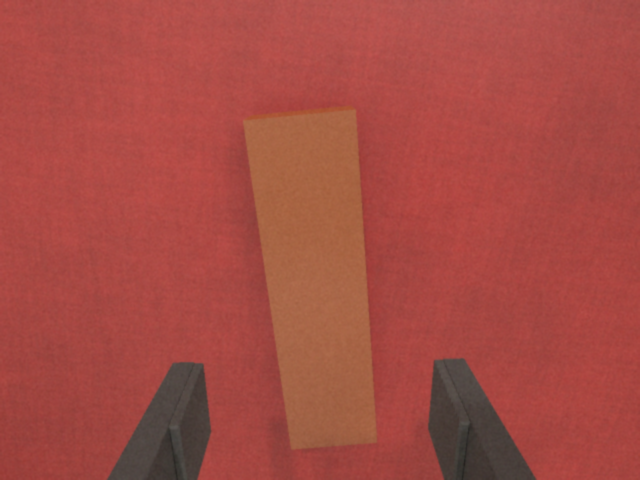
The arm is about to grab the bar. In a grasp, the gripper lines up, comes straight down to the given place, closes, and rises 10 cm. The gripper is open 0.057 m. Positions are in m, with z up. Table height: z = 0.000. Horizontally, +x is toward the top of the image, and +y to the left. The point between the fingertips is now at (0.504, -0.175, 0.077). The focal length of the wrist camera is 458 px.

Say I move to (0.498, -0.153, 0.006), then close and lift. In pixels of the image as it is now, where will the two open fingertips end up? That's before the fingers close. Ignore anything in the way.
(192, 293) and (333, 291)

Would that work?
No
